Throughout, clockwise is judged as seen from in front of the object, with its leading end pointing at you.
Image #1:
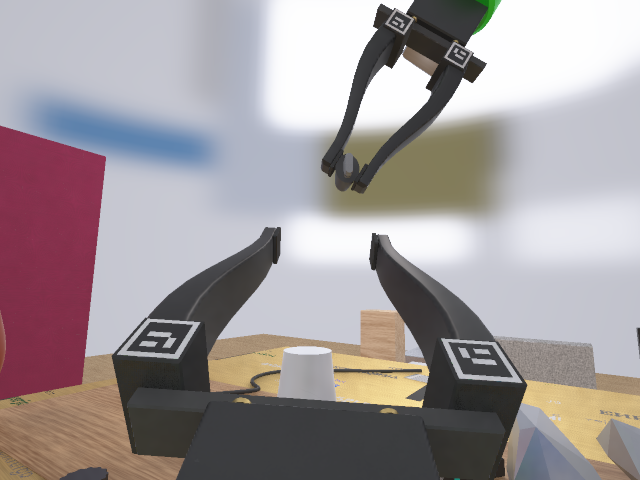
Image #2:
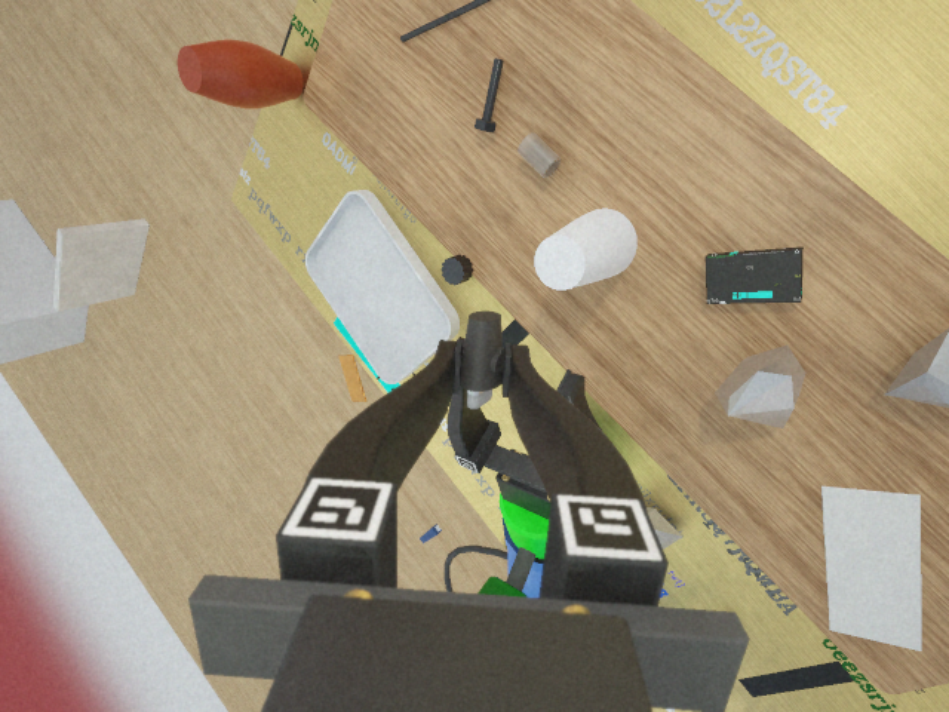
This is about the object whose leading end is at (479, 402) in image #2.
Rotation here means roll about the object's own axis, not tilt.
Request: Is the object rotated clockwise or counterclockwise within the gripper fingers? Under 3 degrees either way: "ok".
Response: counterclockwise
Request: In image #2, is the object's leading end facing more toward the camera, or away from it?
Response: away
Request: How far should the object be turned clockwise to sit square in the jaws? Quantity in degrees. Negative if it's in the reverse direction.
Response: 30.9
